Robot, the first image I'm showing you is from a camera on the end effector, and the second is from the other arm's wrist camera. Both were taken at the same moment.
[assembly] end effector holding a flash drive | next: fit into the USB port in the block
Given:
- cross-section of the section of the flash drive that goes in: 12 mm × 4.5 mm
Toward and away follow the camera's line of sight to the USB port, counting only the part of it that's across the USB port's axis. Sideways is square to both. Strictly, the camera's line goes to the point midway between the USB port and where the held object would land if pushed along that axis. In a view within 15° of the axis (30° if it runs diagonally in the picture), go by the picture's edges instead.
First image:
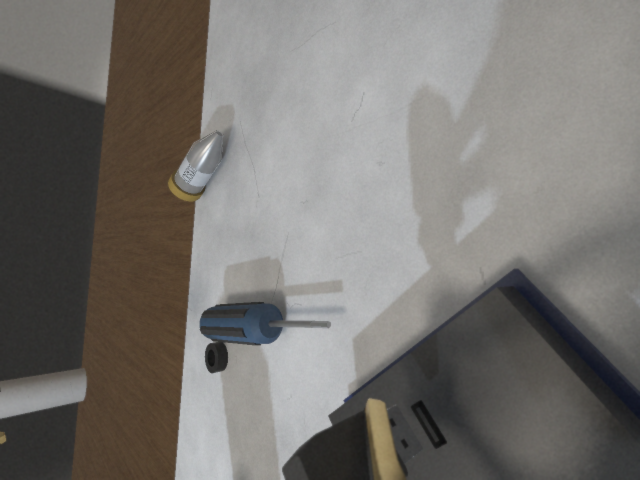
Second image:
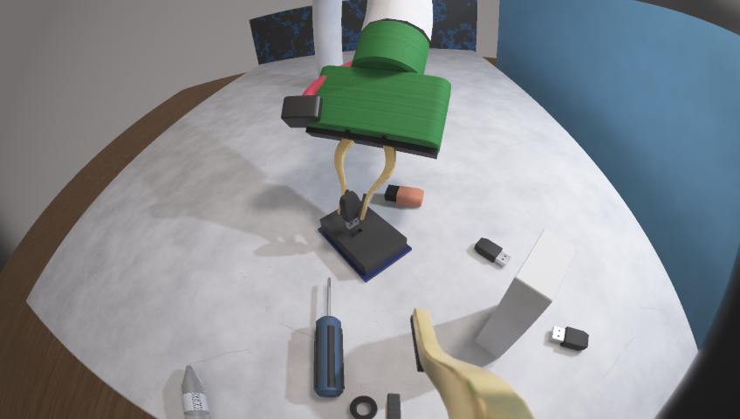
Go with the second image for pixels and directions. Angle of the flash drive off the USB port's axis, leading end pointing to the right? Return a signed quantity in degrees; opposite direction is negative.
-1

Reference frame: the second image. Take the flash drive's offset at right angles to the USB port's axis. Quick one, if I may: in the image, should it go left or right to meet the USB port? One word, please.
right

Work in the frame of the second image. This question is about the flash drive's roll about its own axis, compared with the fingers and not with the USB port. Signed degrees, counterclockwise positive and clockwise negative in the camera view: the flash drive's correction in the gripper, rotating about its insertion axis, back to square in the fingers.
31°

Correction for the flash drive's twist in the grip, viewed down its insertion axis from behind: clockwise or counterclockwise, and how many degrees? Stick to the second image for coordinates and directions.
Counterclockwise 31°

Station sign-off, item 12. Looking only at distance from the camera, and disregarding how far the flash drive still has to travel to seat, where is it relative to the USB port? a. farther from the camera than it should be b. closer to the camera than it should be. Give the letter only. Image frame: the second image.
b

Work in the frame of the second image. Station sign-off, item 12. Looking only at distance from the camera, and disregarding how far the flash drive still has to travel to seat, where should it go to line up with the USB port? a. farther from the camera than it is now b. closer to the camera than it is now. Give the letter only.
a

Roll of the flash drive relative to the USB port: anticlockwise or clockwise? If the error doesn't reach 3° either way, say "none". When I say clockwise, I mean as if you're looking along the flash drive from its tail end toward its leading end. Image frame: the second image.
none
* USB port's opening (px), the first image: (428, 423)
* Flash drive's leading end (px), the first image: (404, 428)
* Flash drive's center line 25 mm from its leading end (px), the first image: (343, 468)
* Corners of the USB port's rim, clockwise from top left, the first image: (409, 406), (421, 399), (448, 442), (435, 449)
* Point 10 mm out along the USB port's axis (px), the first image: (410, 435)
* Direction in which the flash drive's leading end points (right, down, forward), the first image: [0.72, 0.05, 0.70]
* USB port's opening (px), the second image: (356, 232)
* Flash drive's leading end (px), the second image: (352, 225)
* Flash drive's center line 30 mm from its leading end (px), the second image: (349, 201)
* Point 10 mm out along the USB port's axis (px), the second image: (355, 225)
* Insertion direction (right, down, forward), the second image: [0.08, 0.74, 0.67]
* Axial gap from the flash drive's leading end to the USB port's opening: 11.2 mm
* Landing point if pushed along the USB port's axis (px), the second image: (354, 233)
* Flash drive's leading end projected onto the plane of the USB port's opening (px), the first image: (424, 416)
